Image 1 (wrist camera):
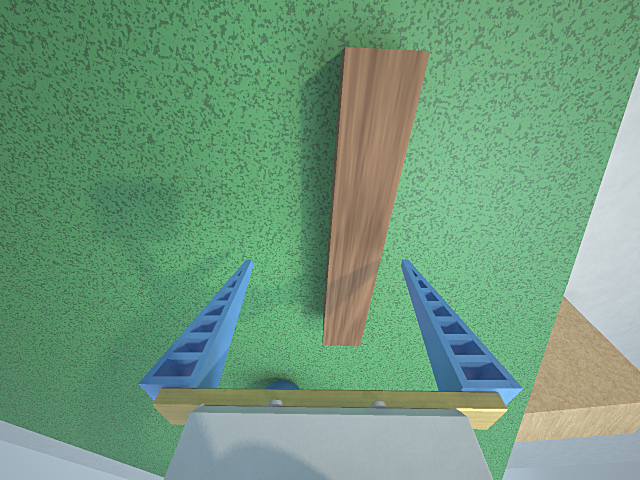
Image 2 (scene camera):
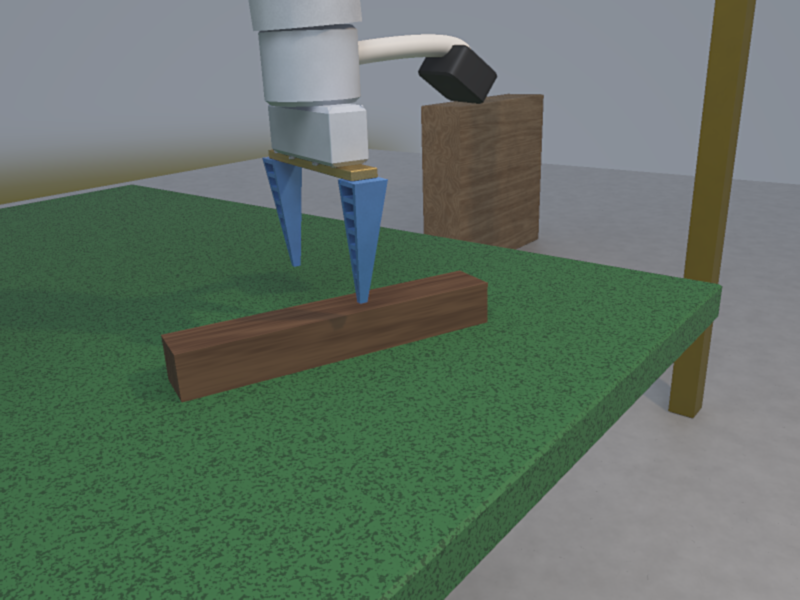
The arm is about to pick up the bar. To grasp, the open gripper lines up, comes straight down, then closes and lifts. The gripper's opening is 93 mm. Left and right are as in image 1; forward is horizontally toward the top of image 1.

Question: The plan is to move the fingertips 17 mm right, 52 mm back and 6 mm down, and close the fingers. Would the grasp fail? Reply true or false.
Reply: true

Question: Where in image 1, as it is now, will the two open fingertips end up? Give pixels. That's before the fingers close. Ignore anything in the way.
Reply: (287, 308) and (408, 309)
